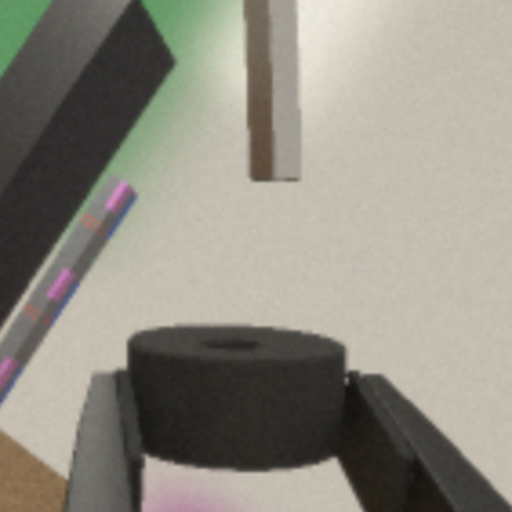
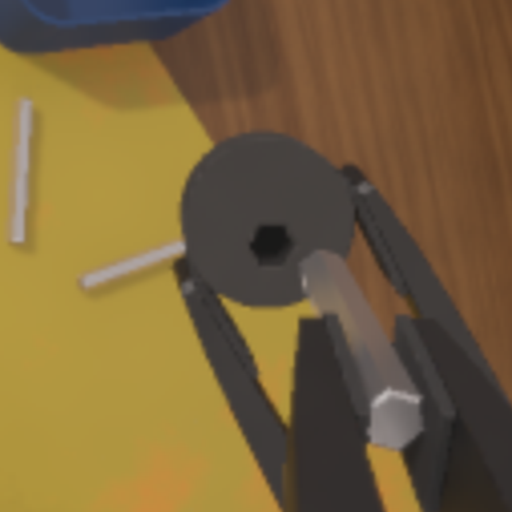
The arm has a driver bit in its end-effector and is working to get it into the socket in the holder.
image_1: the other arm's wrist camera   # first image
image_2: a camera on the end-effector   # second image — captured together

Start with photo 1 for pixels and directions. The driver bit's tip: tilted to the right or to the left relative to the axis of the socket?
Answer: Right
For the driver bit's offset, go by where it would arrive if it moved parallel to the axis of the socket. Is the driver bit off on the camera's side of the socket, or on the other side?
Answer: the camera's side
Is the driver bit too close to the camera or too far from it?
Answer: Too close
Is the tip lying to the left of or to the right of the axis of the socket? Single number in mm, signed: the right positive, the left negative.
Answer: 5.8
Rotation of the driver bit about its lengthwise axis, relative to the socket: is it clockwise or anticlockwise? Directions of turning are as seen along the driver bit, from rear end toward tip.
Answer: Clockwise
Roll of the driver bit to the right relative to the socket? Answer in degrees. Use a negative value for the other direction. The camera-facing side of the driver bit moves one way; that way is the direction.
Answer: -16
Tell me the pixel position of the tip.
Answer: (275, 180)
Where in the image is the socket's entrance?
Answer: (232, 344)
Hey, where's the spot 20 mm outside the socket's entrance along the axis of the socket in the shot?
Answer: (235, 212)
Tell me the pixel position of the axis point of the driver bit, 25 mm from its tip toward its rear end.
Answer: (271, 11)
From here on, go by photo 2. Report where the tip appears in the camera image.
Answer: (321, 270)
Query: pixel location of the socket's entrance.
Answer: (272, 246)
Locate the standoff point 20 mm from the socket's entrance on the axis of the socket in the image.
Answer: (284, 267)
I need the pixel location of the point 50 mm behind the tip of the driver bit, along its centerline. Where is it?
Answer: (374, 380)
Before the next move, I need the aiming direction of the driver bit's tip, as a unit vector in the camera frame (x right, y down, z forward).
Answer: [-0.01, -0.38, 0.92]
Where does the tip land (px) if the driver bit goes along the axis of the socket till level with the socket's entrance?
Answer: (302, 244)
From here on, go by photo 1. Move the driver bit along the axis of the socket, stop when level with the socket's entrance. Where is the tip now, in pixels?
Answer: (270, 347)
